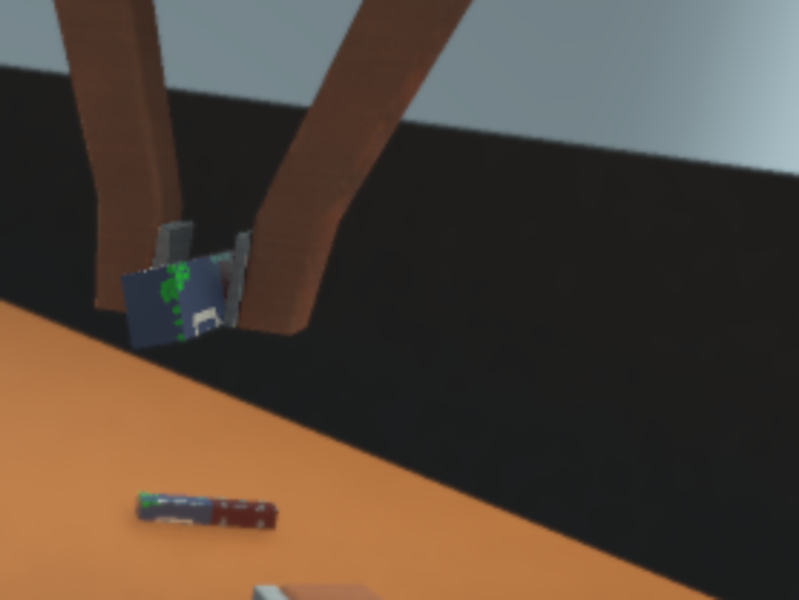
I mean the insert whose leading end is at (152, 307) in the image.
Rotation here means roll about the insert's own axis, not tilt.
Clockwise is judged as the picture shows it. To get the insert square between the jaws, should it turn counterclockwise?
No

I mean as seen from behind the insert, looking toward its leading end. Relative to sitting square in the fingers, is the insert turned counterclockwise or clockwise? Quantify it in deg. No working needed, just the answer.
Clockwise, 18°
